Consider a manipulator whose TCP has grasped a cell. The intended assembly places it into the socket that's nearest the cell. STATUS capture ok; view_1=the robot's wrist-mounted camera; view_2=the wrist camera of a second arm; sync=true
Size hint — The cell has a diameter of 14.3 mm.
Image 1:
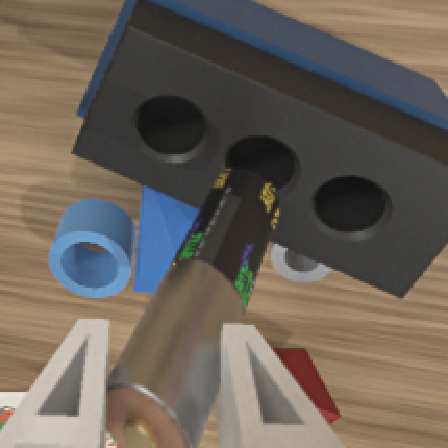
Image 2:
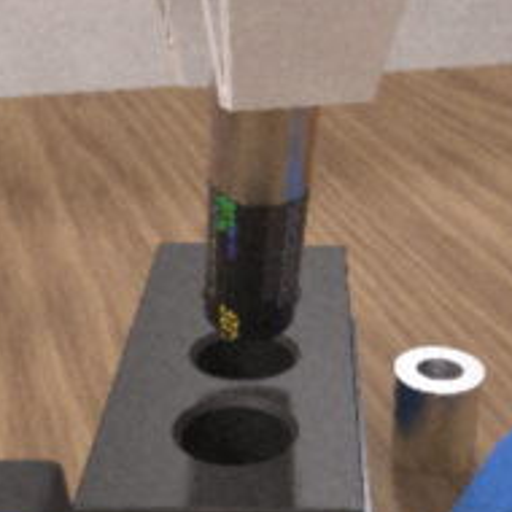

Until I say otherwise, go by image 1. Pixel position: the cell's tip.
[246, 197]
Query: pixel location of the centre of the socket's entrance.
[259, 169]
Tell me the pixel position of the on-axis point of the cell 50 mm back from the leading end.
[142, 432]
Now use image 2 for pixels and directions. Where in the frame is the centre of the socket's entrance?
[244, 353]
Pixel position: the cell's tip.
[249, 310]
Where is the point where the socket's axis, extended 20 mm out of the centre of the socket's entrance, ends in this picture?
[242, 240]
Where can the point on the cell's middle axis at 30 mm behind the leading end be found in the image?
[261, 155]
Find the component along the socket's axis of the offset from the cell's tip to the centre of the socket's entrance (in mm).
9.6 mm
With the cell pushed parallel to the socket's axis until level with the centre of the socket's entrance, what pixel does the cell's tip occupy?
[250, 363]
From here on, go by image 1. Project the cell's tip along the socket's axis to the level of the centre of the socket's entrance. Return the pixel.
[244, 166]
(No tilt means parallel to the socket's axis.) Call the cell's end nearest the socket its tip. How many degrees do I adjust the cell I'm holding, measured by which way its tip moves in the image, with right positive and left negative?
-19.0°
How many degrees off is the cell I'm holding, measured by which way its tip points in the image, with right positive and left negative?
19.0°
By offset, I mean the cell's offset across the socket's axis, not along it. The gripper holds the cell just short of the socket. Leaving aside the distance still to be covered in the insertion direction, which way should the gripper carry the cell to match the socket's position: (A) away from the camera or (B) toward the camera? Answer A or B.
A
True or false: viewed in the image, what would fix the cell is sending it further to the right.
True
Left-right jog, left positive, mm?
-3.6 mm
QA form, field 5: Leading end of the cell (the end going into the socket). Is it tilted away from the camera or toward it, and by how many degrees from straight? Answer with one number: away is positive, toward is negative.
5.7°
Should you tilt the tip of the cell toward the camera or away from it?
toward
